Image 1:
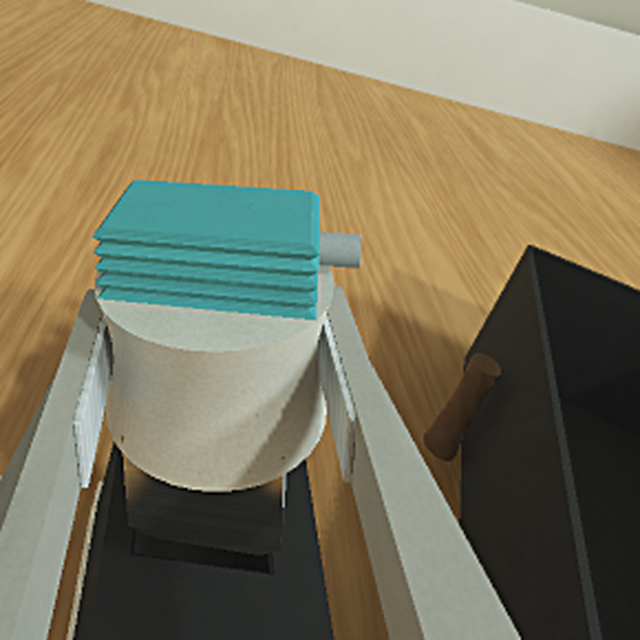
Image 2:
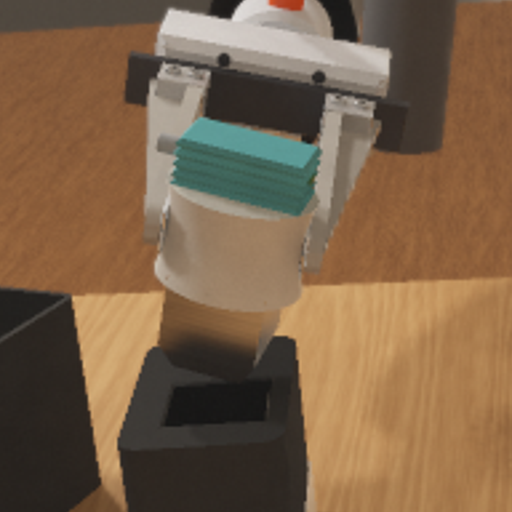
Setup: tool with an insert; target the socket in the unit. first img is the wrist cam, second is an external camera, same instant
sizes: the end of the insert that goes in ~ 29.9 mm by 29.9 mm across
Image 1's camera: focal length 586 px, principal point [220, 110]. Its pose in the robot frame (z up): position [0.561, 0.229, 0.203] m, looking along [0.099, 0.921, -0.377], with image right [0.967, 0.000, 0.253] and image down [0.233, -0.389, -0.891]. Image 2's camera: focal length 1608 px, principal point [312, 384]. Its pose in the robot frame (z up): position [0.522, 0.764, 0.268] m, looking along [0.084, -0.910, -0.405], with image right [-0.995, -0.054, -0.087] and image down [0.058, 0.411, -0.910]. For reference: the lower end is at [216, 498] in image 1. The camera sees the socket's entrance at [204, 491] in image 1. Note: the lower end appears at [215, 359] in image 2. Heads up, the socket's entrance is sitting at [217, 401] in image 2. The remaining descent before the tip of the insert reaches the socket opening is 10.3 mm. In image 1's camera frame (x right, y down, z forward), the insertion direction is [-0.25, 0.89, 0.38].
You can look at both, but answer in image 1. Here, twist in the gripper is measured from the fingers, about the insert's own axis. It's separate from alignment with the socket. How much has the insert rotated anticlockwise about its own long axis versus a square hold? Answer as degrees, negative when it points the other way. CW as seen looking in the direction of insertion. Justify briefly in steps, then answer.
Across its lower end, its midline runs from [170, 491] to [264, 505]
Square in the fingers, that would run from [168, 499] to [264, 497]
So it's rolled about 10° clockwise
Final answer: -10

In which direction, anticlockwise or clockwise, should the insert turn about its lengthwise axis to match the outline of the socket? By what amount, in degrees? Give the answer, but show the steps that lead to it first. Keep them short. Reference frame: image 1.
Across its lower end, its midline runs from [170, 491] to [264, 505]
Matched to the socket, that would run from [168, 499] to [264, 497]
So it's rolled about 11° clockwise
Final answer: 11° anticlockwise

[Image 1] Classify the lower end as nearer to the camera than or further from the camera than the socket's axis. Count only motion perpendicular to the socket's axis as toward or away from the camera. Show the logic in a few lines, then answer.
Image 1: lower end at [216, 498], socket at [204, 491]
Image 2: lower end at [215, 359], socket at [217, 401]
Let g be the gap along the axis, d the offset away from image 1's camera, and s the offset to the right in image 1
s ≈ 3.2 mm
In image 1 it looks -0.1 mm out along the axis: 0.59 g + 0.81 d - 0.01 s = -0.1
In image 2 it looks 12.8 mm out along the axis: 0.91 g - 0.36 d + 0.2 s = 12.8
Solving: g = 10.3 mm, d = -7.6 mm
Final answer: Nearer

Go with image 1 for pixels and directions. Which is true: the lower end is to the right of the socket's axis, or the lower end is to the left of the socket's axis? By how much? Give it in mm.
3.2 mm right

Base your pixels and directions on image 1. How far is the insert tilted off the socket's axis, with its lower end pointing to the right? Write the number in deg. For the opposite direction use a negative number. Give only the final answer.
16

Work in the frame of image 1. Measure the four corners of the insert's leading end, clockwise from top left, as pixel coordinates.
[180, 450], [268, 462], [260, 555], [157, 538]

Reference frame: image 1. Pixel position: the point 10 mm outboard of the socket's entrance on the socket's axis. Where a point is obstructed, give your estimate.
[214, 463]

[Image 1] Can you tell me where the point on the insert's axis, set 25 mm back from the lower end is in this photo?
[215, 409]

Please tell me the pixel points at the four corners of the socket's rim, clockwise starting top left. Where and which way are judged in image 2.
[174, 384], [270, 377], [263, 419], [162, 425]

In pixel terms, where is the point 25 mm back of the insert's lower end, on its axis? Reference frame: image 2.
[227, 287]

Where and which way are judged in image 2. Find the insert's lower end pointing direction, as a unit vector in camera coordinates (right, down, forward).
[-0.17, 0.86, 0.48]

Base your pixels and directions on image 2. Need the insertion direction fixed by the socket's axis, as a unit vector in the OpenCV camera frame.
[0.09, 0.91, 0.41]

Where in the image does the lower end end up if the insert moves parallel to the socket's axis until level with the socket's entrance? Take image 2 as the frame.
[219, 390]

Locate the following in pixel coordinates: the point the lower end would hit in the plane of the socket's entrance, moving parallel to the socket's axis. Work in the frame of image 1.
[205, 527]

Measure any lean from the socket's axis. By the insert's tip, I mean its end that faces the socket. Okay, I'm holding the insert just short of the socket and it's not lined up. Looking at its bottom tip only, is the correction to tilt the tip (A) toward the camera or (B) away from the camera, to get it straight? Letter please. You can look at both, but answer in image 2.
A
